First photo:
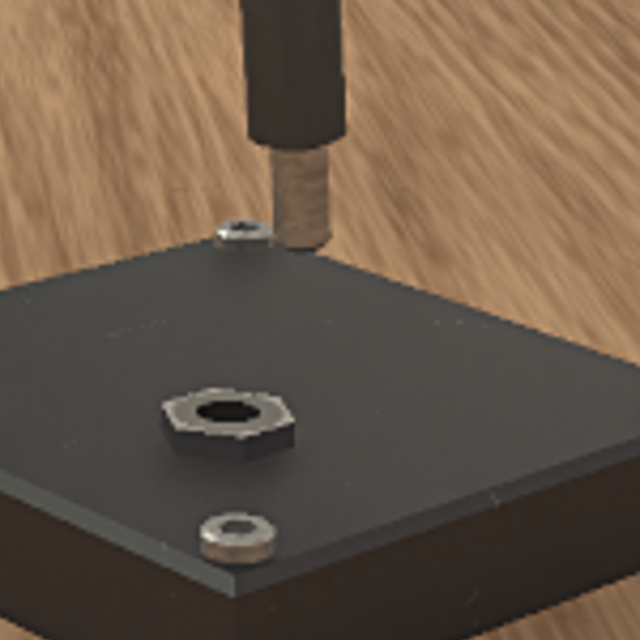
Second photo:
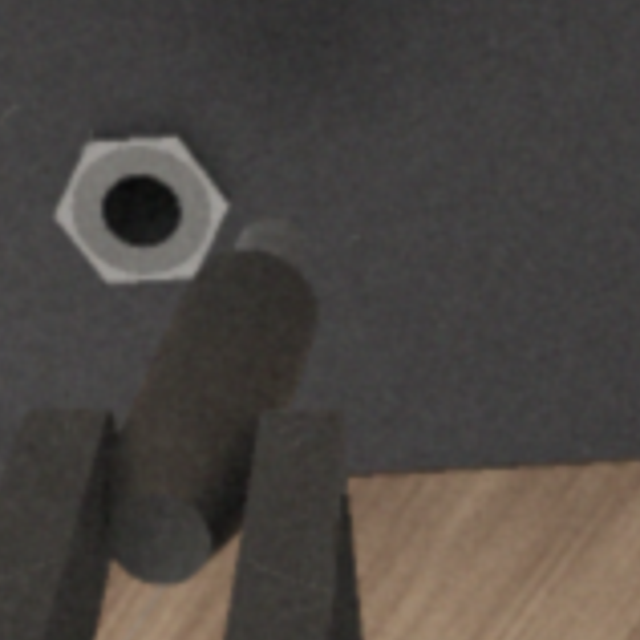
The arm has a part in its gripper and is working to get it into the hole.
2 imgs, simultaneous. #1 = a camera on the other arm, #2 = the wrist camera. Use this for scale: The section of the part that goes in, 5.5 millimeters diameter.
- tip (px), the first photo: [303, 246]
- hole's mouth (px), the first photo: [227, 412]
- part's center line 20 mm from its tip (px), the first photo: [292, 38]
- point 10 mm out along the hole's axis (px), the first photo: [230, 310]
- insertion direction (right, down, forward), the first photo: [-0.04, 0.89, 0.45]
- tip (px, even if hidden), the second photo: [276, 249]
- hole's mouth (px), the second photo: [141, 210]
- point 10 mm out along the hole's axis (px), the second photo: [126, 265]
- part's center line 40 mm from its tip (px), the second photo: [170, 511]
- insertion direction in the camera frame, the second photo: [0.00, -0.44, 0.90]
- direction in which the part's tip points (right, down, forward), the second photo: [0.09, -0.42, 0.90]
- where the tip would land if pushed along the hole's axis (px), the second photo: [287, 176]
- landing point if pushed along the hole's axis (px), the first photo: [299, 380]

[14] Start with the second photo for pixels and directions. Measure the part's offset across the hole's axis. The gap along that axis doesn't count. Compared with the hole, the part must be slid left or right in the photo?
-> Left

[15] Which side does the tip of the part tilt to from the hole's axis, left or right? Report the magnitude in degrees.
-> right, 5 deg

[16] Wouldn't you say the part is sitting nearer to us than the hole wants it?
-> Yes

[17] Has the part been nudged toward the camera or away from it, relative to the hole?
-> Toward it

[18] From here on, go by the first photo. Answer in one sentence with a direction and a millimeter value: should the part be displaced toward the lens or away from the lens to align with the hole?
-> It should be displaced 9.3 mm toward the lens.

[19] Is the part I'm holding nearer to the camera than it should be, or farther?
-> It's farther than it should be.

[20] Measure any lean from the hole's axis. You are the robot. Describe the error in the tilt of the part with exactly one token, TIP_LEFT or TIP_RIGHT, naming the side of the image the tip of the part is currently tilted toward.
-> TIP_RIGHT

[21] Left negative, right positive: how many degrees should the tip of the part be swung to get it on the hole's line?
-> -5°
